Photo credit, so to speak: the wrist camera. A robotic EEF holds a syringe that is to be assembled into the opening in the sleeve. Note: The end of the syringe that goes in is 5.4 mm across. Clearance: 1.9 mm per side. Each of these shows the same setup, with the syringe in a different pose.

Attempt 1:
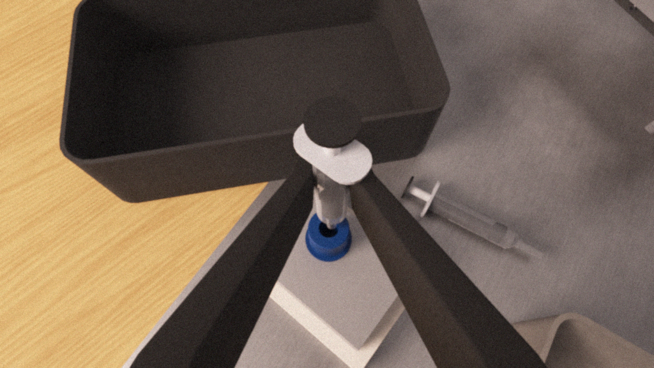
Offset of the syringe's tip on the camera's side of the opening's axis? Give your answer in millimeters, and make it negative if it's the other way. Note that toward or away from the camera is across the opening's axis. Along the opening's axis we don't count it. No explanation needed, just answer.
0

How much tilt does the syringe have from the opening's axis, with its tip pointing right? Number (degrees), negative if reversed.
1
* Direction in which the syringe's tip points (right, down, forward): [0.01, 0.41, 0.91]

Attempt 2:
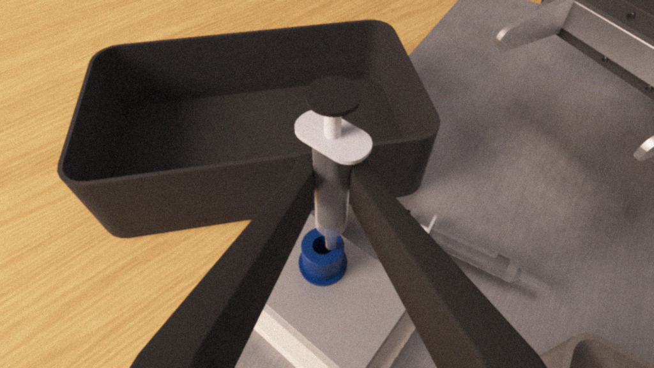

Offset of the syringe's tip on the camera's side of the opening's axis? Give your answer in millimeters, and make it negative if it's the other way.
2

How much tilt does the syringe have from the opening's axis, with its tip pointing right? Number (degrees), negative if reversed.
0
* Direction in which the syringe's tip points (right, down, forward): [0.00, 0.60, 0.80]

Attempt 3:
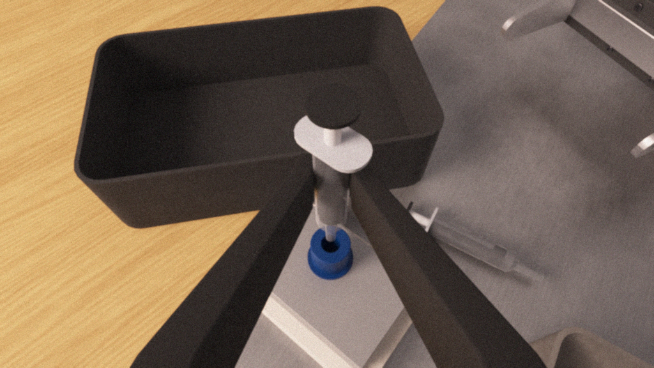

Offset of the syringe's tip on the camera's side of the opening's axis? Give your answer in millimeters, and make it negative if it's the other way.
2

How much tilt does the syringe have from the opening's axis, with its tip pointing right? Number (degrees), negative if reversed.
0
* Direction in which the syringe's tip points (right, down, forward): [0.00, 0.53, 0.85]

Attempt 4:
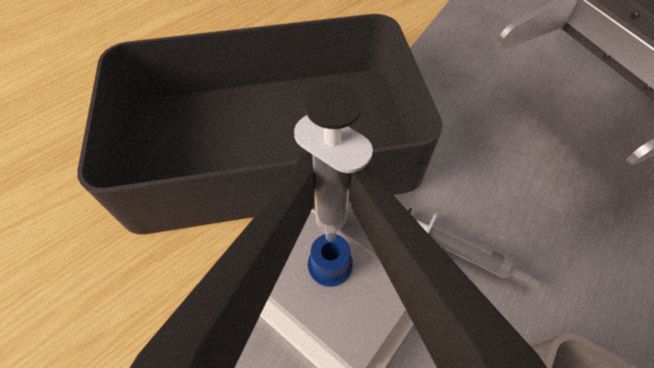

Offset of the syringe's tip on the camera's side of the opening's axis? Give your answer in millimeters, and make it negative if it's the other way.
0

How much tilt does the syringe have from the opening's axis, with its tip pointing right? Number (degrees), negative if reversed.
0
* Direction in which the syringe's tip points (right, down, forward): [0.00, 0.53, 0.85]
